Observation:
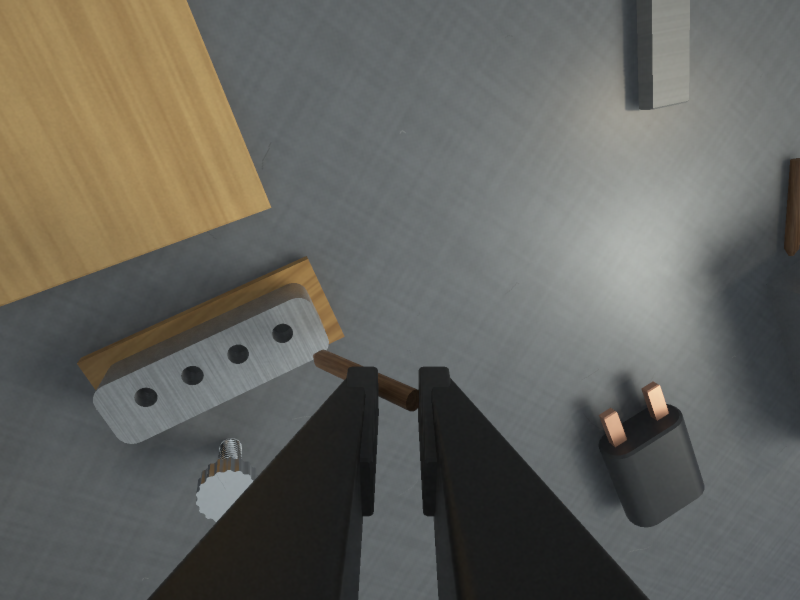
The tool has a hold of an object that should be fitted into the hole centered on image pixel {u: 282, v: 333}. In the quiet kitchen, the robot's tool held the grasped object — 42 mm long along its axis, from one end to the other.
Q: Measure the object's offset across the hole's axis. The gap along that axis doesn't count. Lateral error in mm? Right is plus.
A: 7.9 mm
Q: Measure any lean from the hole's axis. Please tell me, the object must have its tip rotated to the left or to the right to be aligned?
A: To the right.
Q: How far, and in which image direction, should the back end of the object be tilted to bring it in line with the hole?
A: 28° to the left
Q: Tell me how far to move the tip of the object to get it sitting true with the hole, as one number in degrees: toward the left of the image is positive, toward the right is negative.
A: -28°
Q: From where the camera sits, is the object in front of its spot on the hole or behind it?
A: behind
